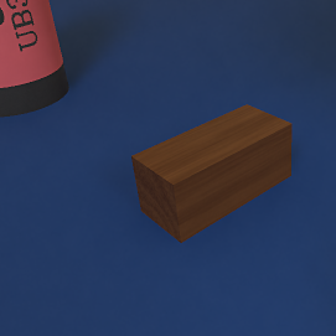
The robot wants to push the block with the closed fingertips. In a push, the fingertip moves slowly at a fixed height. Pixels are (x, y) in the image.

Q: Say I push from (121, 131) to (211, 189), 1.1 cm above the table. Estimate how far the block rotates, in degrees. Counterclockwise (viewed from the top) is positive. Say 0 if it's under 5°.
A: 51
